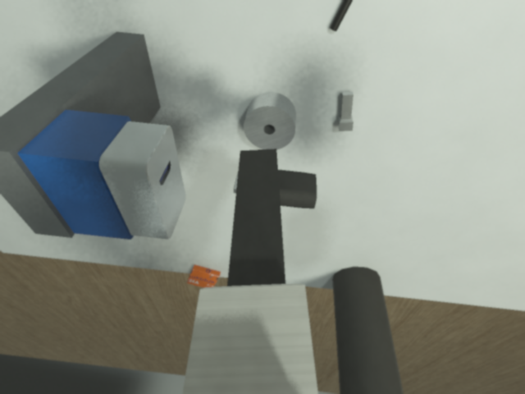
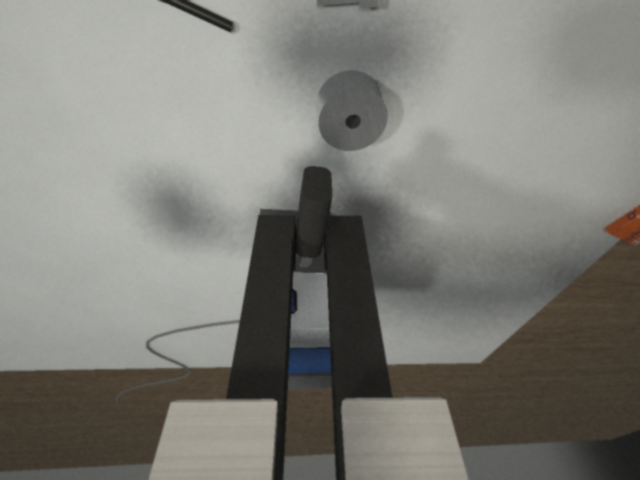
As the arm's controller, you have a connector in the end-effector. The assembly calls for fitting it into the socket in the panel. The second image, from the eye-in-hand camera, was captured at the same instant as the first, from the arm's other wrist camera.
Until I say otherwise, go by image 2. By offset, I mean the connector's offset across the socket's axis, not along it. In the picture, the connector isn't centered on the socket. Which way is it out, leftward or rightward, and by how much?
Rightward, 2.8 mm

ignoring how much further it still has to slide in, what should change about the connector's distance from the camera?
make it closer

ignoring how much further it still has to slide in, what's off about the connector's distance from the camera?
it's too far
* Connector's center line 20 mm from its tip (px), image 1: (277, 187)
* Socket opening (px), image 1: (165, 173)
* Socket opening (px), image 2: (292, 300)
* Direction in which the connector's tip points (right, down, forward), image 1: [-0.99, -0.11, 0.02]
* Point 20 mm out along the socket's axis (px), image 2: (295, 276)
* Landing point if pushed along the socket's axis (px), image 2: (298, 296)
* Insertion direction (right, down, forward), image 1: [-0.99, -0.11, 0.02]

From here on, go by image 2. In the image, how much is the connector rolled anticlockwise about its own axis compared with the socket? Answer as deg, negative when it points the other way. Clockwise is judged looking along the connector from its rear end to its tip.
-3.4
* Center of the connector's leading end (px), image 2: (305, 254)
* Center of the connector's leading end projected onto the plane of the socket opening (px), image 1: (168, 175)
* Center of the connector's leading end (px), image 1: (235, 182)
